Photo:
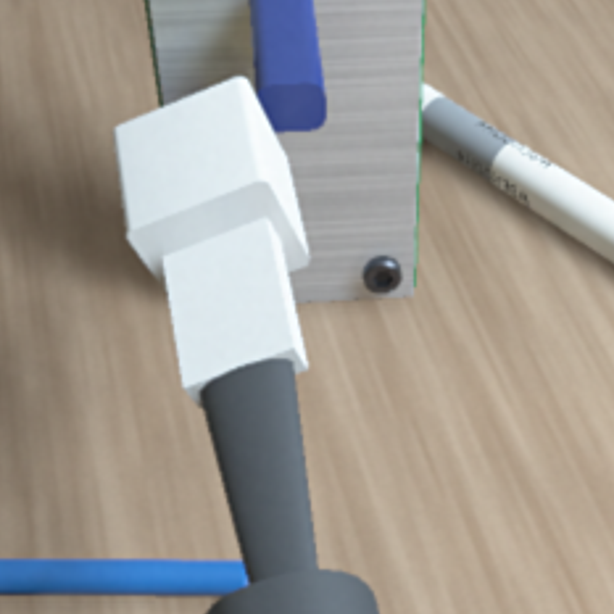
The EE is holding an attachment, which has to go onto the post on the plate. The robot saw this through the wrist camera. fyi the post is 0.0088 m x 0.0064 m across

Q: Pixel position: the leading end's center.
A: [202, 146]

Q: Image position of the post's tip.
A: [291, 108]

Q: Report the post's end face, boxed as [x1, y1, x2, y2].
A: [256, 83, 326, 132]

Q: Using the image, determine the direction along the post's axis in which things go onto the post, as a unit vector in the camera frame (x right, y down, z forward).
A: [-0.10, -0.78, 0.62]

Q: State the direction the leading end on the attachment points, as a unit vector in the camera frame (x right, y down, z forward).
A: [-0.20, -0.87, 0.45]

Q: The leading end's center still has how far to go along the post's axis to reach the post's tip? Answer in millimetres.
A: 3.9 mm

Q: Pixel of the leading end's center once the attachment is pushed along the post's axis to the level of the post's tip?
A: [201, 129]

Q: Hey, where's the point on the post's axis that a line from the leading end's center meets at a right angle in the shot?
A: [293, 125]

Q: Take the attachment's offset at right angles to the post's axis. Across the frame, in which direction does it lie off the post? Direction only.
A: left

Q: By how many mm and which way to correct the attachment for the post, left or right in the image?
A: 11.3 mm right

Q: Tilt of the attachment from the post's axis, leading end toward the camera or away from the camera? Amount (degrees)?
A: toward, 11°

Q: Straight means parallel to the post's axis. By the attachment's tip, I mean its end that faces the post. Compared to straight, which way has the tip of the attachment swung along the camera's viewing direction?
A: Toward the camera

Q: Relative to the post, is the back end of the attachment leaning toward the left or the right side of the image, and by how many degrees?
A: Toward the right side, 6 degrees

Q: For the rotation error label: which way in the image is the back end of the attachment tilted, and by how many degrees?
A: Right, 6°

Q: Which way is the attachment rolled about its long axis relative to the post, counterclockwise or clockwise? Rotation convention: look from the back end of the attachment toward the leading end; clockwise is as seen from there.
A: counterclockwise

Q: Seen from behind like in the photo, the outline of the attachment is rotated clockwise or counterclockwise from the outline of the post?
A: counterclockwise

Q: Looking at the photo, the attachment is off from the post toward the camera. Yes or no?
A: No

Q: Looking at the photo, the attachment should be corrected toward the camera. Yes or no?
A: Yes

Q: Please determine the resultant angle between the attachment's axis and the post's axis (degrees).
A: 13°
